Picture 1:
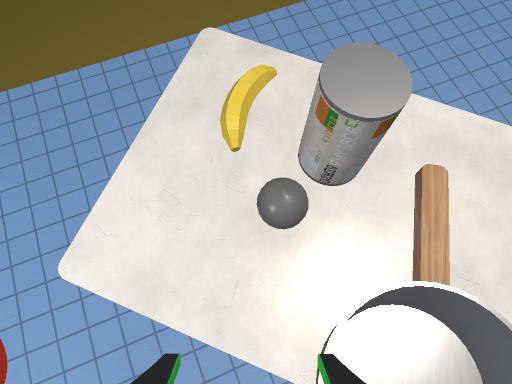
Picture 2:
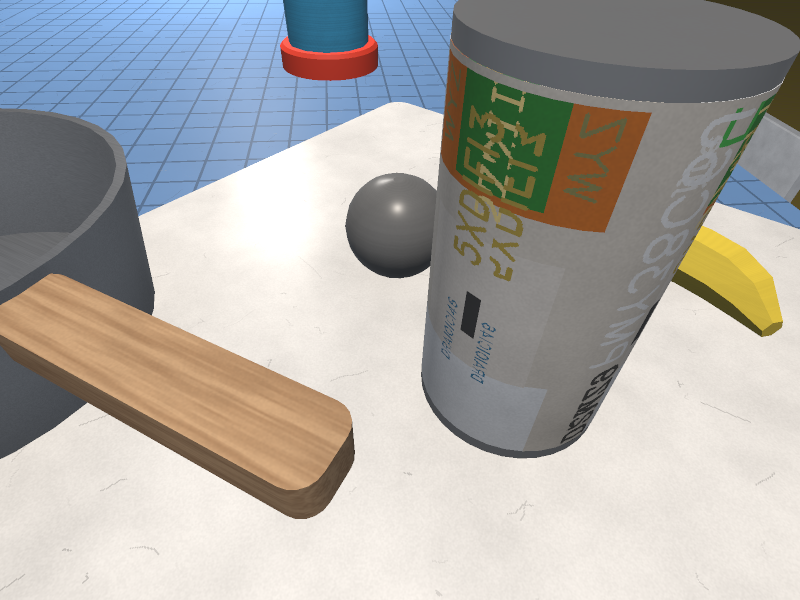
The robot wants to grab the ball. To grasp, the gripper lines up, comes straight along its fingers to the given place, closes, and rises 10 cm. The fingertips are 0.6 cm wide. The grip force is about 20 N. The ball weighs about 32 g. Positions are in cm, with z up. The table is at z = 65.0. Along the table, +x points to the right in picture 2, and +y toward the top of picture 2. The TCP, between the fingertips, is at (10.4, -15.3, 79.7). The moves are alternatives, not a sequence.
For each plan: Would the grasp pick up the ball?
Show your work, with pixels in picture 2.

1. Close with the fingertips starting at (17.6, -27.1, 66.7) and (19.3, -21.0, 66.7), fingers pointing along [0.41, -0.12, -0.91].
Open fingertips: (301, 323) and (359, 230)
Their height above the table: 1.7 cm
Way in: a finger hits the ball at (350, 204).
Answer: No.

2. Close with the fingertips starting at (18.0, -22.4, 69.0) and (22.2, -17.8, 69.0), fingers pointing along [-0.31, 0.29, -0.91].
Open fingertips: (322, 205) and (421, 155)
Their height above the table: 4.0 cm
Way in: clear.
The fingers overlap it by 0.6 cm from their tips.
They meet a corner or a slope.
That's too steep for friction to hold.
Answer: No.

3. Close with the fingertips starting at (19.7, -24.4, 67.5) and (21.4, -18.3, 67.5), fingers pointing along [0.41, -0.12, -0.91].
Open fingertips: (362, 262) and (404, 187)
Their height above the table: 2.5 cm
Way in: clear.
The fingers overlap it by 1.9 cm from their tips.
Width at the pads: 4.4 cm
Once gripped, the pads press on it about 15° from head-on.
Weight: about 32 g
Center of mass: (397, 226)
The pads can hold that.
Answer: Yes.
